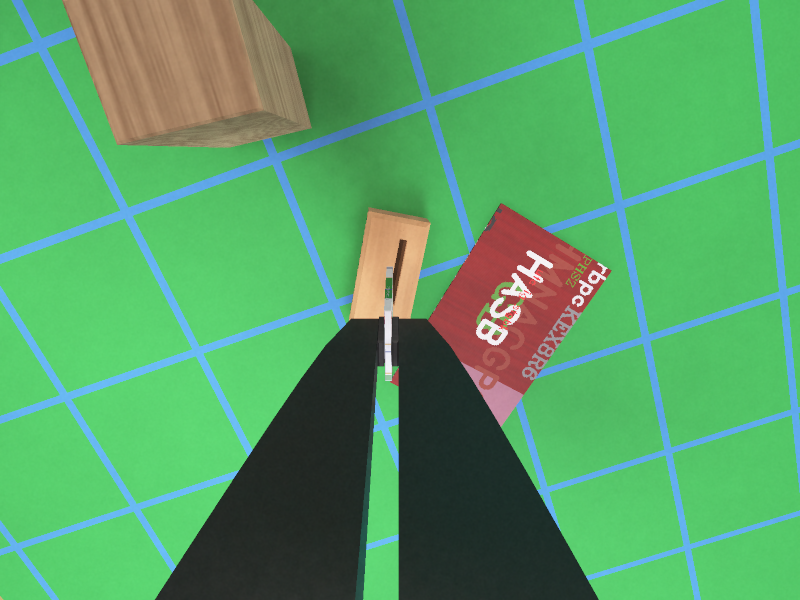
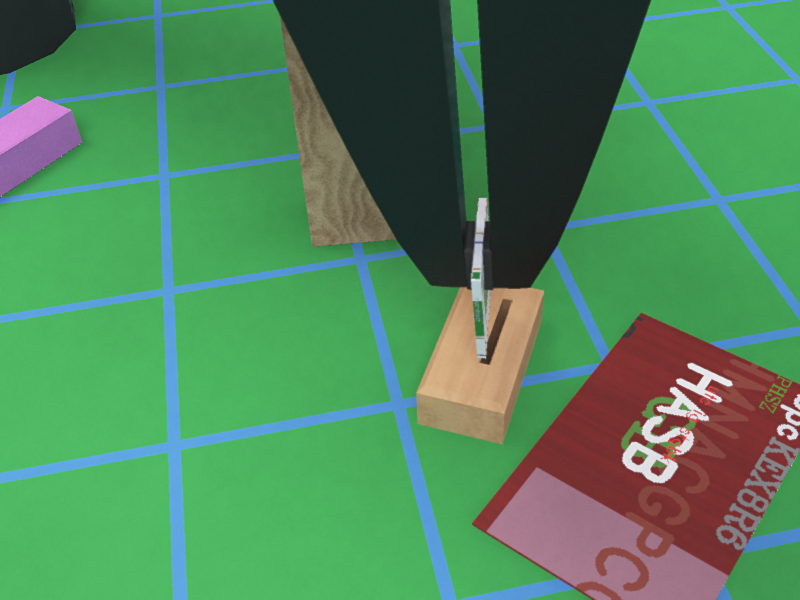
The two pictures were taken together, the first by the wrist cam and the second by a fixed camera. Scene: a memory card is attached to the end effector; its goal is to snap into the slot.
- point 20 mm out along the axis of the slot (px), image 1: (399, 287)
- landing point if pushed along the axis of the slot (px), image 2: (483, 346)
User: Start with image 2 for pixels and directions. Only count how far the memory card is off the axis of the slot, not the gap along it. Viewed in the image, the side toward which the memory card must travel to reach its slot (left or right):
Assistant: Right
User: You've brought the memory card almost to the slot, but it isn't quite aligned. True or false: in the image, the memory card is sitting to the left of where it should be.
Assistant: True
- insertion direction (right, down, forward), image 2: [0.04, 0.71, 0.70]
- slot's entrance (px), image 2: (496, 329)
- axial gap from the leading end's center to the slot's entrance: 10.7 mm
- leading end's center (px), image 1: (389, 298)
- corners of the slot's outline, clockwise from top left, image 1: (400, 239), (407, 240), (394, 304), (387, 303)
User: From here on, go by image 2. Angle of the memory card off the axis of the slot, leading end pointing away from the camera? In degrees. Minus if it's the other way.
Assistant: 10
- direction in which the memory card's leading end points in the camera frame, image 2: [0.11, 0.58, 0.80]
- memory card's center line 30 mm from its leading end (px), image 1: (388, 343)
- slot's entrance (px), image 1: (397, 272)
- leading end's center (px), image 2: (484, 318)
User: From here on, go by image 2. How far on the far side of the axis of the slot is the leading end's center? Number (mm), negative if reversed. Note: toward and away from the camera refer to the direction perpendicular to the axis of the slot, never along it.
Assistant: -6.3
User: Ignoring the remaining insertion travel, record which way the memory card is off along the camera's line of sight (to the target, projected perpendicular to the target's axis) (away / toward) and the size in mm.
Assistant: Toward, 6.3 mm
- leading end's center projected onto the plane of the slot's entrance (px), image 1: (389, 289)
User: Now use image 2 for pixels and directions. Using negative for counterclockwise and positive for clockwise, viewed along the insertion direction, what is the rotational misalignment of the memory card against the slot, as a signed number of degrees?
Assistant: -11°
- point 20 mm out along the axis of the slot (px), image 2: (499, 274)
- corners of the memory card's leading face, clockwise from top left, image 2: (483, 280), (491, 280), (486, 358), (477, 358)
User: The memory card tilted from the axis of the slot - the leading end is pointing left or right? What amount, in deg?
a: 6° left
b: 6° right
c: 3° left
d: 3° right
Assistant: d
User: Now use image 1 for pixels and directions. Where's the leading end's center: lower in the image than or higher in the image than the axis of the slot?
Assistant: lower
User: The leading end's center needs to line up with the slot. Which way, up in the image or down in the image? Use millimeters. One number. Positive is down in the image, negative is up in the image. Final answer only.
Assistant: -6.4
